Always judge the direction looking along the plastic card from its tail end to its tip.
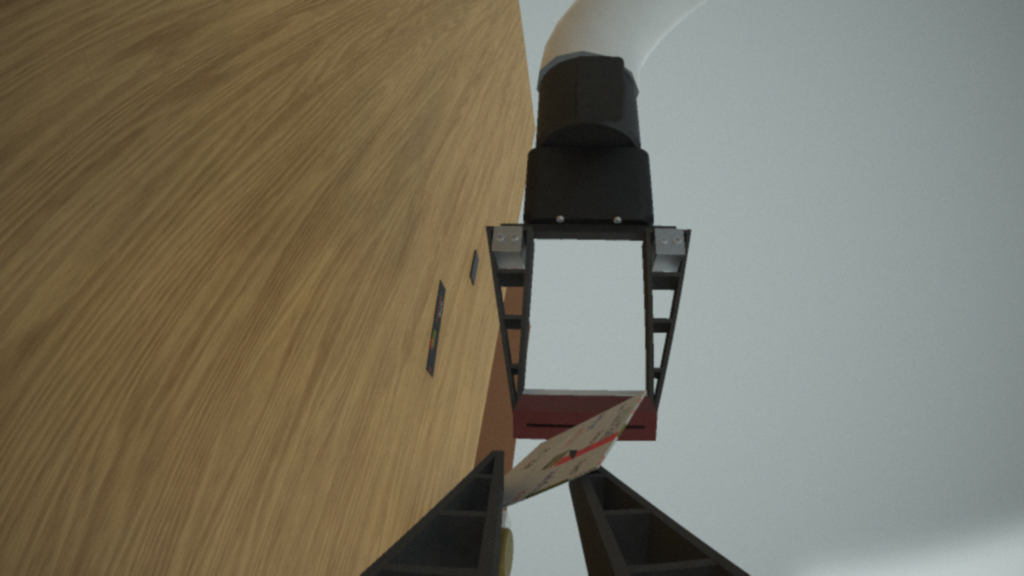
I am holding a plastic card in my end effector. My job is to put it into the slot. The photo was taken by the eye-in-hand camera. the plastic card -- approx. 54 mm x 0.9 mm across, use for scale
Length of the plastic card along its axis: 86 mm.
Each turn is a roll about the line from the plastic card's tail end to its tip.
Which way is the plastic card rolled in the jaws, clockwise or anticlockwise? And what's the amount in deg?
Anticlockwise, 32°
